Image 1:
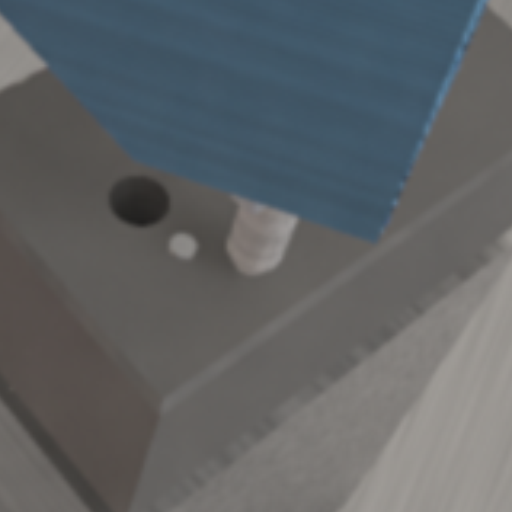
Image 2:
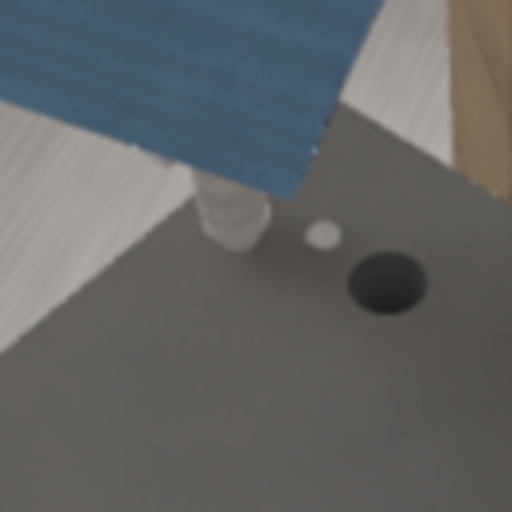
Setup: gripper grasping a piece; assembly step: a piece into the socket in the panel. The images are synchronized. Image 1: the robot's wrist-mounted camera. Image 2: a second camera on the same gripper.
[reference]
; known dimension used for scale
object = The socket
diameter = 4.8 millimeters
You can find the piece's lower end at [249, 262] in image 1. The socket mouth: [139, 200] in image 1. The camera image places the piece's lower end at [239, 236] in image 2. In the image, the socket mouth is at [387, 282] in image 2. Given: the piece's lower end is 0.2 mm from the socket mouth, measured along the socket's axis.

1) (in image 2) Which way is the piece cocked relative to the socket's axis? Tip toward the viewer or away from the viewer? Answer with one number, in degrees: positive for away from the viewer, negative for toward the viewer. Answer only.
1
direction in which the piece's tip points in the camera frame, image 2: [0.15, 0.68, 0.72]
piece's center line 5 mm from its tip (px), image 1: [263, 224]
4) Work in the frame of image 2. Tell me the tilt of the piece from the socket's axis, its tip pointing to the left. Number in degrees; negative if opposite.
-1
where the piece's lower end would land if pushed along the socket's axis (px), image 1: [249, 263]
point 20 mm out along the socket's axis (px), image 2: [367, 36]
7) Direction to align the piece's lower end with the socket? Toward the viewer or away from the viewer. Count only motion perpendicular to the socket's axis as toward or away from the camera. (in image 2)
toward
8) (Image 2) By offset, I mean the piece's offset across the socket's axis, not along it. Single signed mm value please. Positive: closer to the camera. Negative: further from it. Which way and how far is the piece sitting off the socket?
-4.8
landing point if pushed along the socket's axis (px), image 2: [240, 238]
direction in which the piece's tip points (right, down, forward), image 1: [-0.23, 0.61, 0.76]
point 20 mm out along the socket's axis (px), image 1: [179, 26]
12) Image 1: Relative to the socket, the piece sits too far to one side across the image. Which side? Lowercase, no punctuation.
right
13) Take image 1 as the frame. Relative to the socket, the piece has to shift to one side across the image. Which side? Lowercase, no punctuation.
left
